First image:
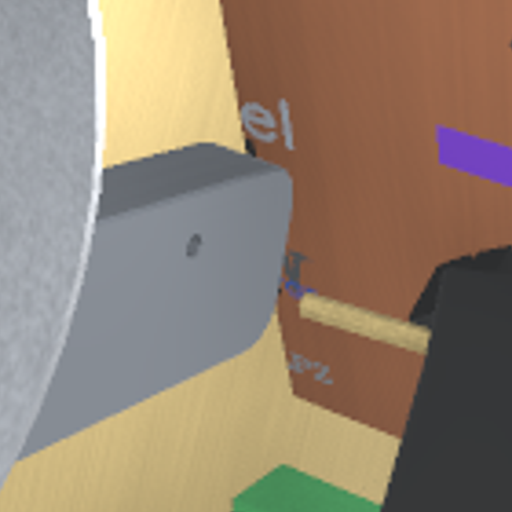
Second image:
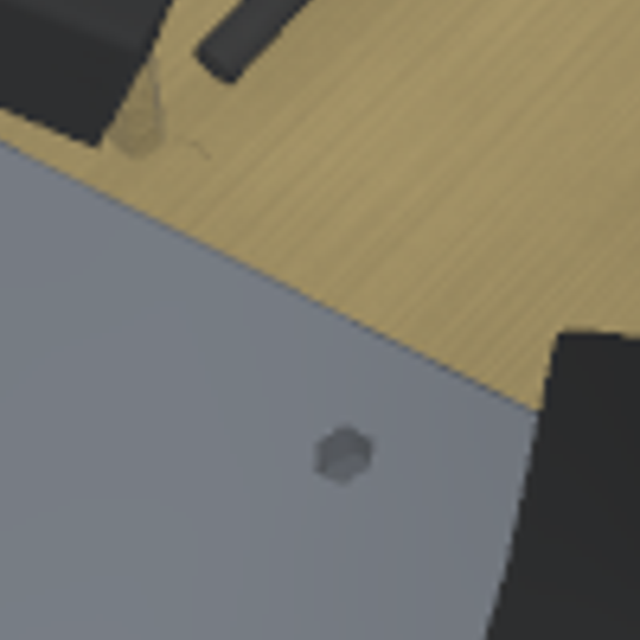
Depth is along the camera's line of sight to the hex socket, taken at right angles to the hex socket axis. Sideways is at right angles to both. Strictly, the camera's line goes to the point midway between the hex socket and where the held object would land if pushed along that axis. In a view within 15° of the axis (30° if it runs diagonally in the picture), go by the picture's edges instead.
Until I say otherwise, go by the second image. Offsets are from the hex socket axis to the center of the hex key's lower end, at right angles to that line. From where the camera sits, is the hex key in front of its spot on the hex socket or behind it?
behind
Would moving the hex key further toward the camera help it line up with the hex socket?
Yes
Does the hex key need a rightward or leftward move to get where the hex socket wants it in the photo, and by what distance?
Rightward, 4.5 mm
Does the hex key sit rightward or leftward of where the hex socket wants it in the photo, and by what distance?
Leftward, 4.5 mm
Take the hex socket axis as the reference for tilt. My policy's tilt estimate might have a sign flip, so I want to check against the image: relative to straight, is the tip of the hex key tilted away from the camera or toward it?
The tip is tilted away from the camera.
